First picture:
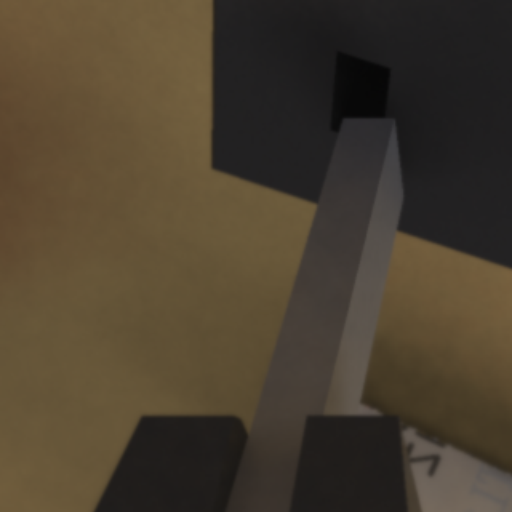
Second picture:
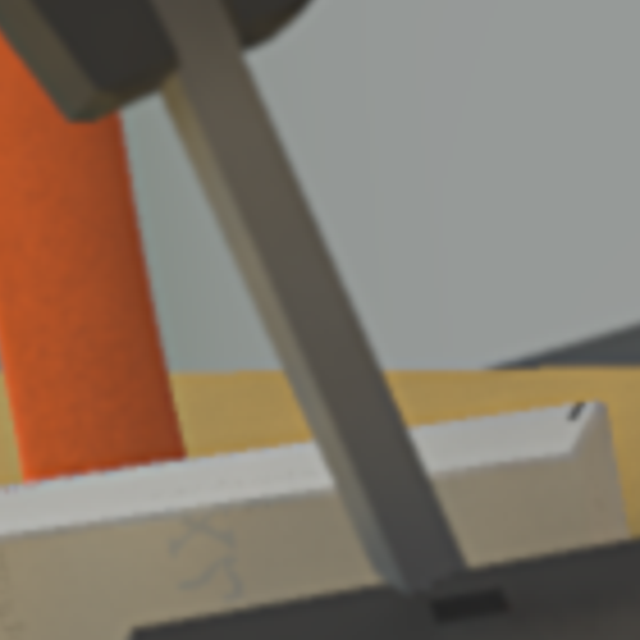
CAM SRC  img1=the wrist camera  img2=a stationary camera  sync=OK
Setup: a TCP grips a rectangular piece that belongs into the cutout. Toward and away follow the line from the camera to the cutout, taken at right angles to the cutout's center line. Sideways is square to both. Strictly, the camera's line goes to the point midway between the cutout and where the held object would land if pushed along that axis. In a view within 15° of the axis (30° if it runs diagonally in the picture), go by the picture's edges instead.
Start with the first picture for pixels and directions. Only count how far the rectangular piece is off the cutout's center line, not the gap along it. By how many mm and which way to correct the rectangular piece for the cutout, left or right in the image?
3.8 mm left

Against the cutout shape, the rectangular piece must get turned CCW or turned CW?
CW

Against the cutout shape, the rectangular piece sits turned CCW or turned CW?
CCW

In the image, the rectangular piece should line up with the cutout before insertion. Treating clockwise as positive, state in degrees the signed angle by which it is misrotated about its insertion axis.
-13°

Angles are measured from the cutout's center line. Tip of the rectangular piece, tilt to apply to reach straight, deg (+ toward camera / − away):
10°

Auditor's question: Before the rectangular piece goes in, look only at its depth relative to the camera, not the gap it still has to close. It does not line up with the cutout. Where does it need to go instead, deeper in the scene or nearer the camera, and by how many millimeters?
Nearer the camera, 2.8 mm

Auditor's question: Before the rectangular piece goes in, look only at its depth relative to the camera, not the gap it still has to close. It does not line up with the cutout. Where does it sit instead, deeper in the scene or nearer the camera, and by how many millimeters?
Deeper in the scene, 2.8 mm

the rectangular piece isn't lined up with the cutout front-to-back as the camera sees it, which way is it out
back, away from the camera

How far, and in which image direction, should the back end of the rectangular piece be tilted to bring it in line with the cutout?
10° to the left
